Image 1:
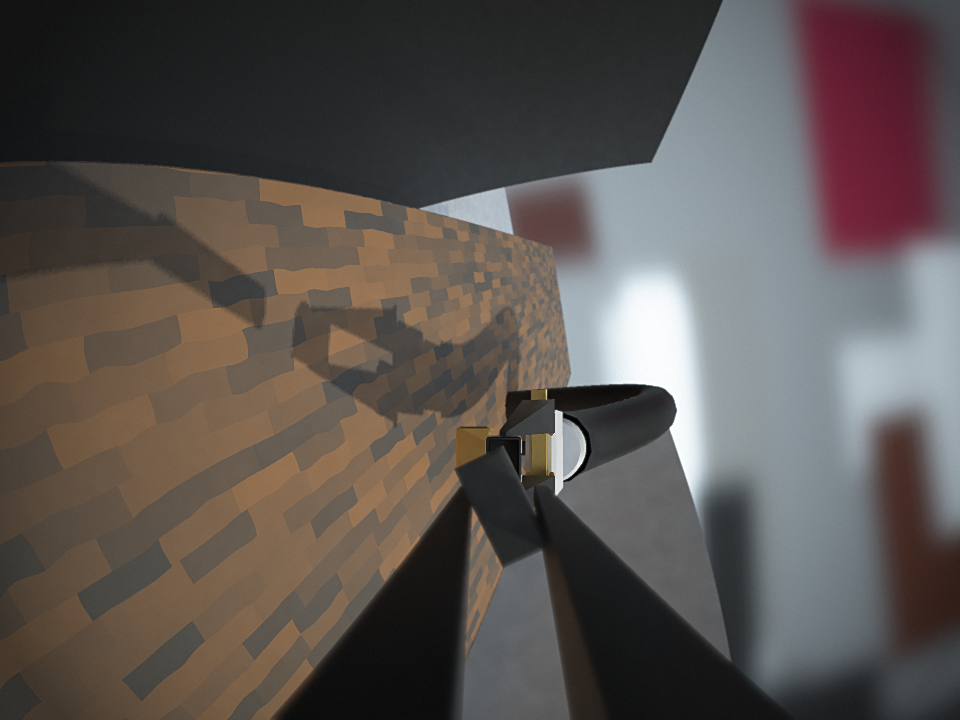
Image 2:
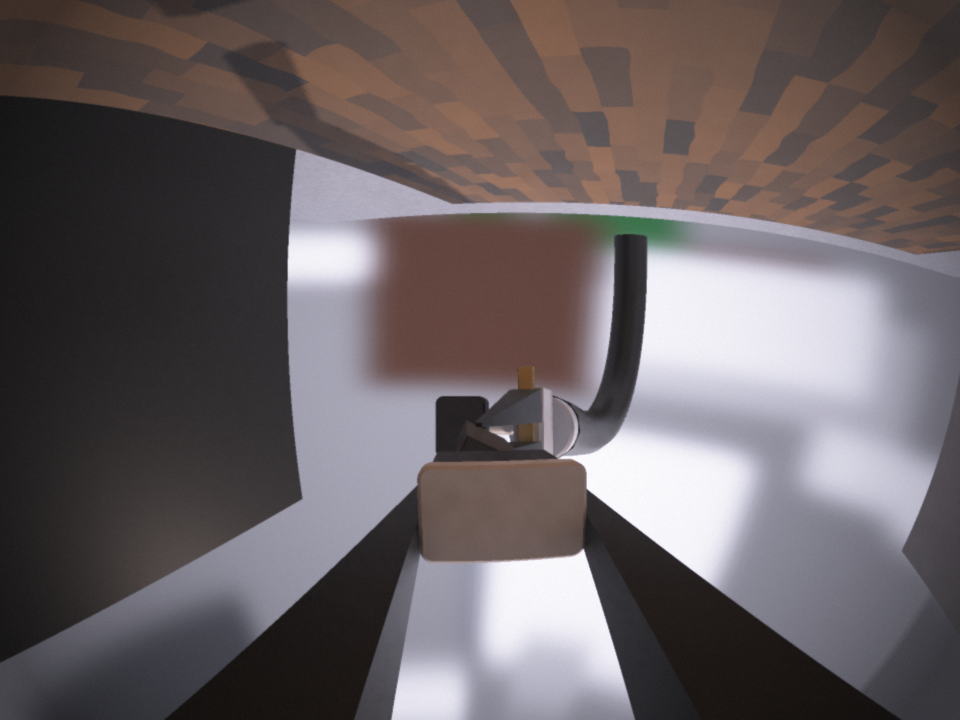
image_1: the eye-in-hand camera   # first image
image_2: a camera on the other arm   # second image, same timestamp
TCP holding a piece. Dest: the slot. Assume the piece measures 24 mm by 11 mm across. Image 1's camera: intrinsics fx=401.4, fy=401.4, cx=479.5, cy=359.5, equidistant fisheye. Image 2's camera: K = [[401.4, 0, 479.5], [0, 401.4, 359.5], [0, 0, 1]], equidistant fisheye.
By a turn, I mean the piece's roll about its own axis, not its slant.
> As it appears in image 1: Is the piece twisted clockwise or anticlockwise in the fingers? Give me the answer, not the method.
Anticlockwise

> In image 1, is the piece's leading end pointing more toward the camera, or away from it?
Away

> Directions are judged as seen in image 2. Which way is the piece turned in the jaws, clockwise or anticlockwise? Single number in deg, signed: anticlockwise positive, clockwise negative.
-26

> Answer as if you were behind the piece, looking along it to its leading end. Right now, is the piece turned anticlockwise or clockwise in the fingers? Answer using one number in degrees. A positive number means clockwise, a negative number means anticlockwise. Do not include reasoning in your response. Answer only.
-26

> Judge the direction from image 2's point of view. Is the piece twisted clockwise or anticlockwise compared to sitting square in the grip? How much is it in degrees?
Clockwise, 26°
